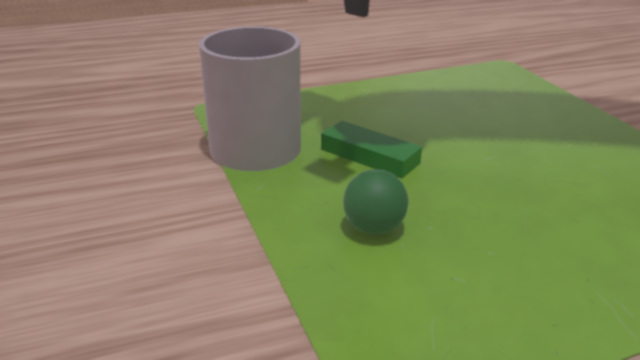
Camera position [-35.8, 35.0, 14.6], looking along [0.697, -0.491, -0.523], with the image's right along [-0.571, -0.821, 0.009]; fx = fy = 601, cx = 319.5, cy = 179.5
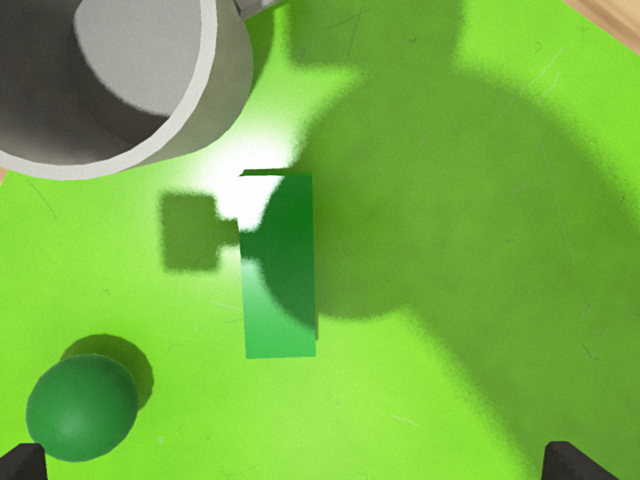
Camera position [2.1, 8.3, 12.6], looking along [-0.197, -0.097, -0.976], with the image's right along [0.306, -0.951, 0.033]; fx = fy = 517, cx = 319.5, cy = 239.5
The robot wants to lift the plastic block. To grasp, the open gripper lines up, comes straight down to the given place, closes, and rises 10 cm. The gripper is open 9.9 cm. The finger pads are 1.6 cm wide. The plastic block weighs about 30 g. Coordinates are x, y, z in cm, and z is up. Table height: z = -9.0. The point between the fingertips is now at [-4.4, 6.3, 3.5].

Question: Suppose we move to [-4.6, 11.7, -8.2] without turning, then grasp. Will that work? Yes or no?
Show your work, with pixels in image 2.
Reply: Open fingertips: [52, 258] and [295, 261]
Their height above the table: 0.8 cm
Way in: a finger hits the plastic block at [296, 280].
Answer: No

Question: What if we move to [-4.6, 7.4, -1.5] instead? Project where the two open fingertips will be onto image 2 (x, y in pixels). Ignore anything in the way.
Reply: [92, 359] and [430, 360]
